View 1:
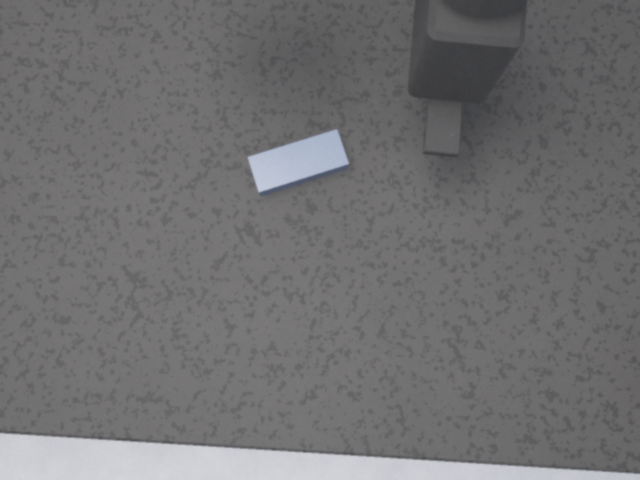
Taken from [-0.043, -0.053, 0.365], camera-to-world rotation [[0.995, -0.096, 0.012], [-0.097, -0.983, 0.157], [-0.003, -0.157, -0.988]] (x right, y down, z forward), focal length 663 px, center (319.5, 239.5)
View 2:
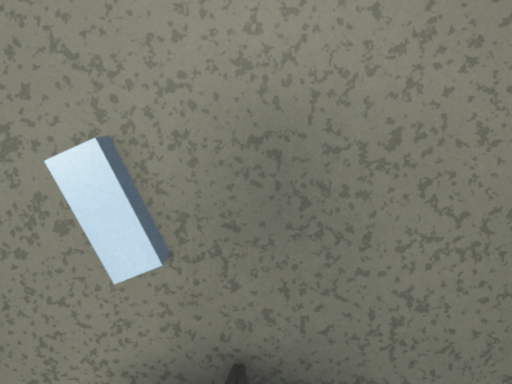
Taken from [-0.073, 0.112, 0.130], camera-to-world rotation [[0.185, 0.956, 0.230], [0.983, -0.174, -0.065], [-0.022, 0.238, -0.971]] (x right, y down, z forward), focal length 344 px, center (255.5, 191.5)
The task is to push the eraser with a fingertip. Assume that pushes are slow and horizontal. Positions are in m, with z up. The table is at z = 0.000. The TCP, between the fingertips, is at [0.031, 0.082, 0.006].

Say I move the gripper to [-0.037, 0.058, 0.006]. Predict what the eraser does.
It slides, and turns counterclockwise by about 10° (seen from above).
